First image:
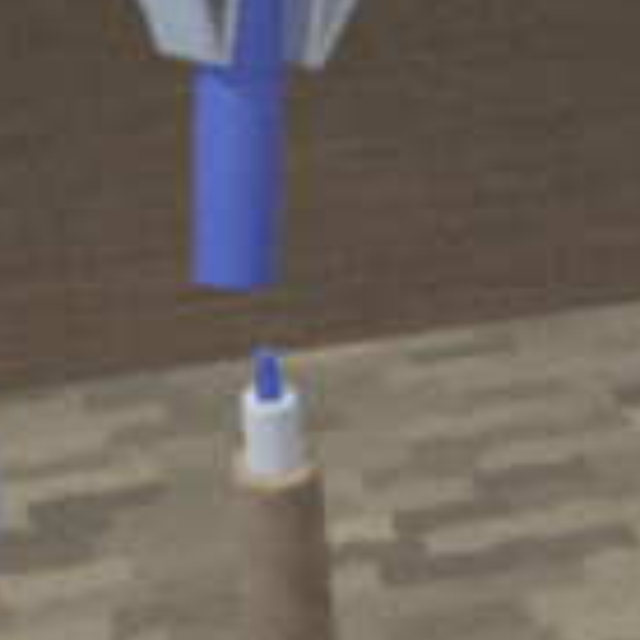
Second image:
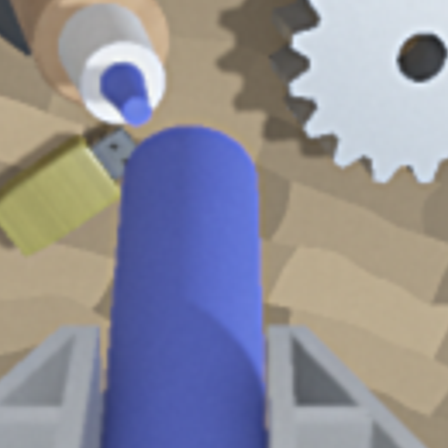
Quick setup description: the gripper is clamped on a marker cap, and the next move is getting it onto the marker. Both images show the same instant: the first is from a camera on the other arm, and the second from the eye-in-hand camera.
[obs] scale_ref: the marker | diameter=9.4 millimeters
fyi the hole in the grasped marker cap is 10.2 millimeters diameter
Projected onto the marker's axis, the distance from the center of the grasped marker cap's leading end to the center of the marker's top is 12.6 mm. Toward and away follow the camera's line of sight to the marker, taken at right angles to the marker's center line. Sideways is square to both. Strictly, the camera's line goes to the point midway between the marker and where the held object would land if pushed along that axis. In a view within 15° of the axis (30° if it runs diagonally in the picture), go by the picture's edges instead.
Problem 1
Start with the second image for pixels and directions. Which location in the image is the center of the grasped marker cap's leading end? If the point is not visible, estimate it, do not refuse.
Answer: [189, 181]

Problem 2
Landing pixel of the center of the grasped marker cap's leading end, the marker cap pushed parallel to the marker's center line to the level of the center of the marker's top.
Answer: [162, 131]

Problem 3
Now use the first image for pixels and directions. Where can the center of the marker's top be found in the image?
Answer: [264, 353]

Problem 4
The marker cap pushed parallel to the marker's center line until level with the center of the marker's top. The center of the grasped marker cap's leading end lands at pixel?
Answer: [243, 352]

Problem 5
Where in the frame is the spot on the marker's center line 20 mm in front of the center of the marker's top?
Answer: [251, 236]

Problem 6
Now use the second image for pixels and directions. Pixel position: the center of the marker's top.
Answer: [137, 111]

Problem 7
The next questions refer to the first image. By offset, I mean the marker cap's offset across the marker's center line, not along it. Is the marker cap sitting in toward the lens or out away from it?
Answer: out

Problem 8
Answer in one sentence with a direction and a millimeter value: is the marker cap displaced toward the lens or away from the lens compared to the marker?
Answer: It is displaced 0.9 mm away from the lens.

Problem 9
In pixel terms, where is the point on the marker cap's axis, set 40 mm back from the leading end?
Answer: [239, 8]

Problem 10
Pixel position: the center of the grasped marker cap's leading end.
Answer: [235, 280]

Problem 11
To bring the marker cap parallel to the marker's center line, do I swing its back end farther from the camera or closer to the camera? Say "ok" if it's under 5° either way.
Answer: Closer

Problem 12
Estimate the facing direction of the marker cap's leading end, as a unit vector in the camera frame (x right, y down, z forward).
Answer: [-0.04, 0.98, 0.21]

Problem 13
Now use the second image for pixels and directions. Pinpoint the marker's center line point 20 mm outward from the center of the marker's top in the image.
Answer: [179, 193]

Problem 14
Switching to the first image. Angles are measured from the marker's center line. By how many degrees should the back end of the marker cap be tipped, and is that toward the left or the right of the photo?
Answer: 7.2°, toward the left.

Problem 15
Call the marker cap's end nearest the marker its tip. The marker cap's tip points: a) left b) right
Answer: a
